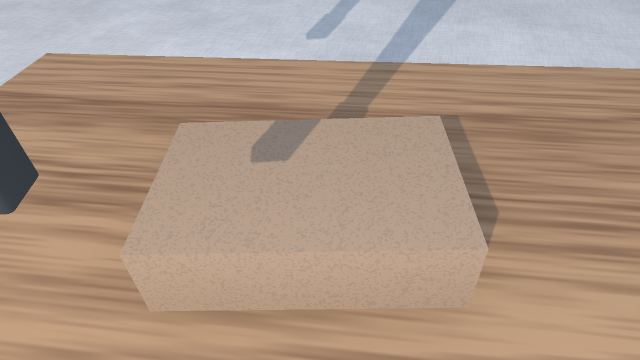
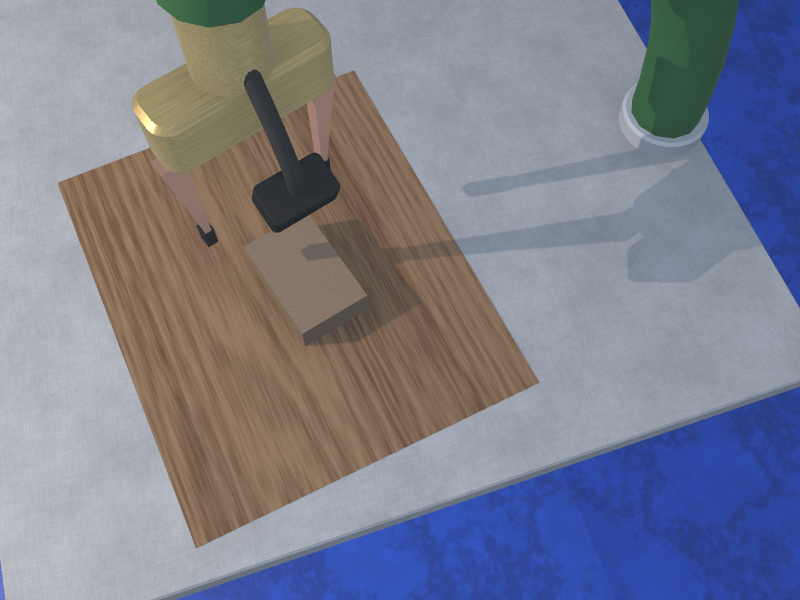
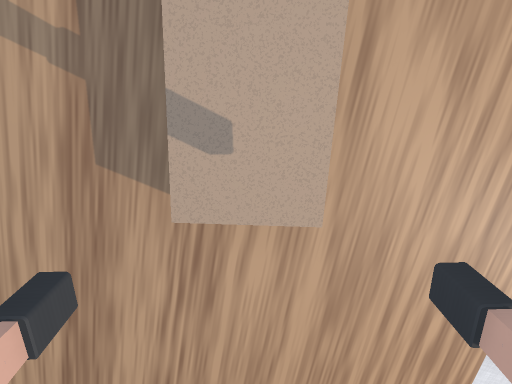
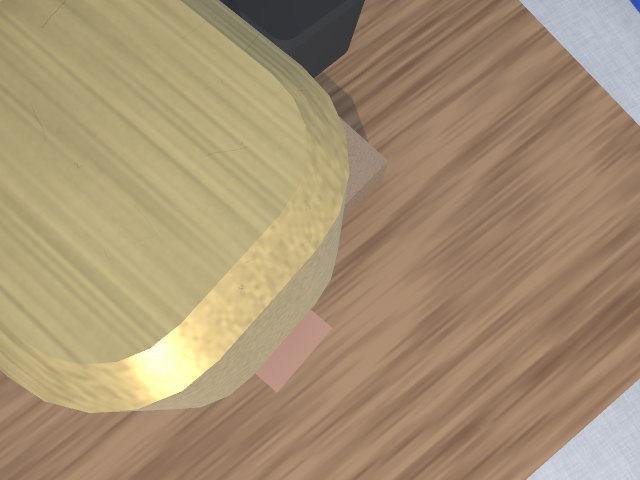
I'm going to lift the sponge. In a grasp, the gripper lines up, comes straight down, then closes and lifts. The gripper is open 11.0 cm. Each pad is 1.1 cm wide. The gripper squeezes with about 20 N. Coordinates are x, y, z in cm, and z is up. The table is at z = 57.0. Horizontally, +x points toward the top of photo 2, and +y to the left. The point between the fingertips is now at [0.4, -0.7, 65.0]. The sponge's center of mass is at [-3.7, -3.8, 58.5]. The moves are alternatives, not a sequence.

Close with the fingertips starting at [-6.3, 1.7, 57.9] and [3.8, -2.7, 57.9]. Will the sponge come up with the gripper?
No

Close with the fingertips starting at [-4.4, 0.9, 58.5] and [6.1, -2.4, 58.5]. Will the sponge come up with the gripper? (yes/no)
no

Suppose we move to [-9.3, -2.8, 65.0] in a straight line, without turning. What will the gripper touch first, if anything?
Nothing

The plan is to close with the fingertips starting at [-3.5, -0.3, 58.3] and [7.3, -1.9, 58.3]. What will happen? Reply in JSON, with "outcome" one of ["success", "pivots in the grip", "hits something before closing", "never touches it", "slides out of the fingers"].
{"outcome": "hits something before closing"}

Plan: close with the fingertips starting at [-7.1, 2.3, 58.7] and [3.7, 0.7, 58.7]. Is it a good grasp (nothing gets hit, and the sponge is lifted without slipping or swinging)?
No

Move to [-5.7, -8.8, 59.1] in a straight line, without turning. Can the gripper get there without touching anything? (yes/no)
no

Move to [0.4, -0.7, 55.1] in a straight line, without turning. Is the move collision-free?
No

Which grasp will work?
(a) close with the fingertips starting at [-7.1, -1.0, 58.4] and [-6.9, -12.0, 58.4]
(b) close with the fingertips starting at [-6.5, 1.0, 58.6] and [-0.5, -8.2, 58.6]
(b)

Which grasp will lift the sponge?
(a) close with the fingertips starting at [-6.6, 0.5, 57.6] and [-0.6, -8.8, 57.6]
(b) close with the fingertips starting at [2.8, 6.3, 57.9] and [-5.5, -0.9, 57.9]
(a)

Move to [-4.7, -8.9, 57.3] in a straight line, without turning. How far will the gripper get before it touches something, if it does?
About 8.0 cm
